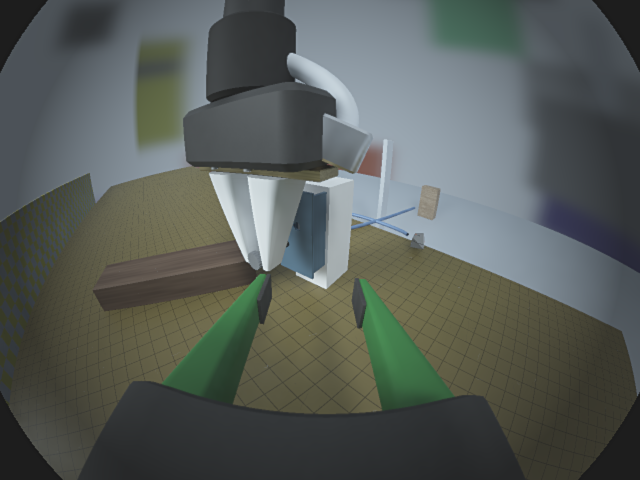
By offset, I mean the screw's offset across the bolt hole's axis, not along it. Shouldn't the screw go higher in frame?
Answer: Yes
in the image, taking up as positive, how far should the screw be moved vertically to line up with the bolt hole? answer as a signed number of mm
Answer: +9.2 mm
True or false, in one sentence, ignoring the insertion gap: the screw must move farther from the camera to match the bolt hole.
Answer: False, it must not move farther from the camera.
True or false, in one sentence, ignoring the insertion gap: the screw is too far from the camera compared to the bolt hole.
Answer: True, it is too far from the camera.
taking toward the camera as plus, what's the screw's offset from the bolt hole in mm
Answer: -8.2 mm
